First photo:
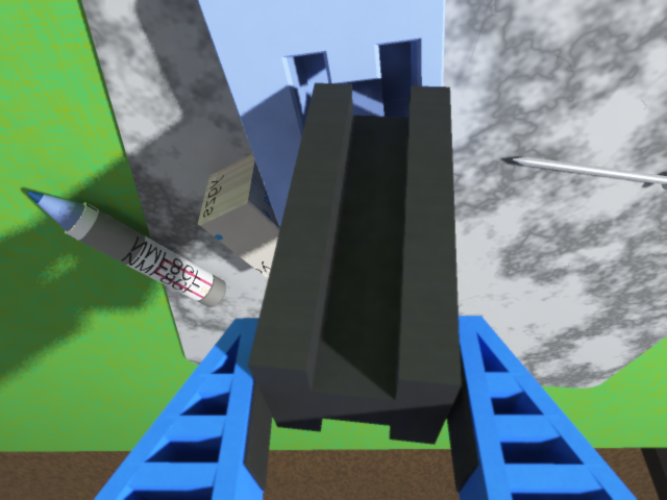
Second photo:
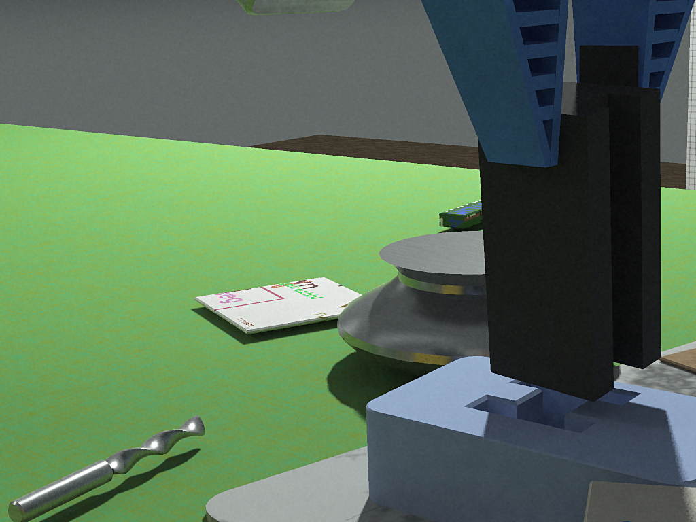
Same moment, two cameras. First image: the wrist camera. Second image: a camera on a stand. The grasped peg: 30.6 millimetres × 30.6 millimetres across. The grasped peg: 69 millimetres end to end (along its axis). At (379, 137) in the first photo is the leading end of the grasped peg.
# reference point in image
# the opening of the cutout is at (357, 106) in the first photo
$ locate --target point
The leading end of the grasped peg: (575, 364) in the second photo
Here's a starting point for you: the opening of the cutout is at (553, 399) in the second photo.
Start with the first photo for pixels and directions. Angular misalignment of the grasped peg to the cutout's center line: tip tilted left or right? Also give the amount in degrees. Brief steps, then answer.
Tip at (379, 137)
50 mm back along its center line: (362, 312)
If it were straight, that would be at (391, 308)
The difference has a component of 28.6 px left
At about 5.31 px/mm, that's 28.6 / 5.31 = 5.4 mm
Its rear end leans asin(5.4 / 50) = 6° that way, so its tip points right
So: 6° right

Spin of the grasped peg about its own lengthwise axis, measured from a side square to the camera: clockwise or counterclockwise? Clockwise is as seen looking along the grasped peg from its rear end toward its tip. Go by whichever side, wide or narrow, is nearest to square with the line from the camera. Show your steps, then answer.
Across its tip, its midline runs from (319, 135) to (441, 140)
Square to the camera, that would run from (319, 132) to (440, 142)
So it's rolled about 3° counterclockwise
So: counterclockwise

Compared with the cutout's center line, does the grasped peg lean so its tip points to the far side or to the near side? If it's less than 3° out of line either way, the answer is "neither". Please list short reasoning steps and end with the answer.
If it were straight, the grasped peg would be seen about 39° from end-on
It's seen about 41° from end-on
Its rear end leans 41 - 39 = 2° to the far side, so its tip points to the near side
So: neither

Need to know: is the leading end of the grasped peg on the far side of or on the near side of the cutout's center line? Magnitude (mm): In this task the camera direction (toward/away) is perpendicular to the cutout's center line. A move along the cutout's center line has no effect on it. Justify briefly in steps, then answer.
The first photo: tip at (379, 137), cutout at (357, 106)
The second photo: tip at (575, 364), cutout at (553, 399)
Let g be the gap along the axis, d the offset away from the first photo's camera, and s the offset to the right in the first photo
s ≈ 5.1 mm
In the first photo it looks 7.6 mm out along the axis: 0.58 g + 0.82 d - 0.03 s = 7.6
In the second photo it looks 8.9 mm out along the axis: 0.94 g - 0.18 d + 0.29 s = 8.9
Solving: g = 8.5 mm, d = 3.4 mm
So: 3.4 mm to the far side

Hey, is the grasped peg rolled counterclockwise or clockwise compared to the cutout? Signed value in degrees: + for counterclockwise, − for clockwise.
-6

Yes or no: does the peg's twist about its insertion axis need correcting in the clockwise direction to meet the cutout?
No
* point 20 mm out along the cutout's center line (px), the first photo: (359, 158)
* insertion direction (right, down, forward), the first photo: [0.01, -0.79, 0.62]
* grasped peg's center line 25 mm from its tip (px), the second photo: (573, 272)
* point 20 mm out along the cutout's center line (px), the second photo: (553, 324)
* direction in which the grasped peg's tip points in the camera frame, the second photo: [0.09, 0.94, 0.32]
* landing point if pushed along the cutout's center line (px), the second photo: (575, 397)
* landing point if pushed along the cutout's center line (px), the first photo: (378, 116)
